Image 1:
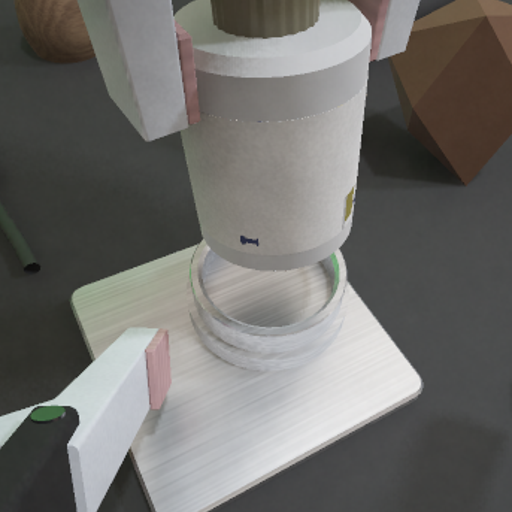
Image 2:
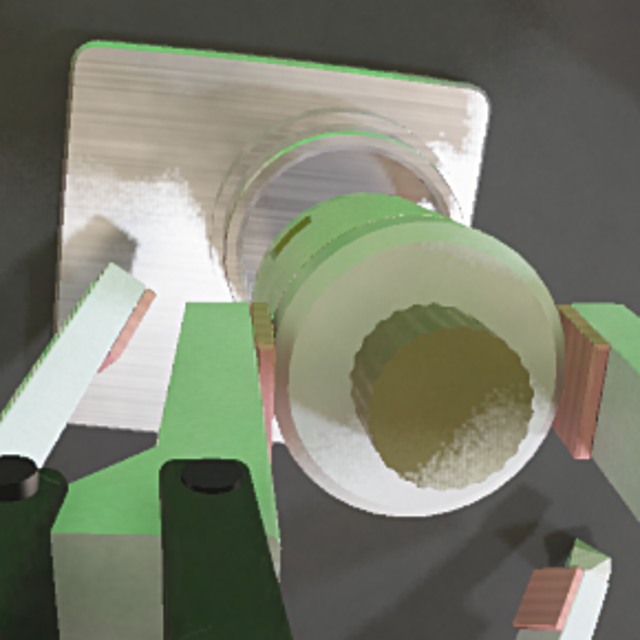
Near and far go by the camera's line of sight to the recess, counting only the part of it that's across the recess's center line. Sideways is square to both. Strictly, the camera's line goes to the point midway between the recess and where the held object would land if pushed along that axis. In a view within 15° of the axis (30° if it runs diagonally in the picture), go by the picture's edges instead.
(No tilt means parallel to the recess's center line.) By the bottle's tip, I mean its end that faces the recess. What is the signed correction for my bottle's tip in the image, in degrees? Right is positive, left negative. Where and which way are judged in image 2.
4°
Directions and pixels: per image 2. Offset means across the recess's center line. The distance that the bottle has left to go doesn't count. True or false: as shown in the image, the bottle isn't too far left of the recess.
False
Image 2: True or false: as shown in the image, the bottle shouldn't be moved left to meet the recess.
True
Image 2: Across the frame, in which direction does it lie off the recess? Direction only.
left
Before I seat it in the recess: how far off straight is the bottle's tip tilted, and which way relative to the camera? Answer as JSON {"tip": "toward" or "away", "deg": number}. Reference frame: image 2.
{"tip": "away", "deg": 7}
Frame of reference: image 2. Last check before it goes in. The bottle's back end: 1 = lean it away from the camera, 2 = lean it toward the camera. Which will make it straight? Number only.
1
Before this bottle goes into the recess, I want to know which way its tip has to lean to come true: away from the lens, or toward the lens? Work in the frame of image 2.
Toward the lens
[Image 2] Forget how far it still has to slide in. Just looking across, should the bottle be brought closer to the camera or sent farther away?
closer
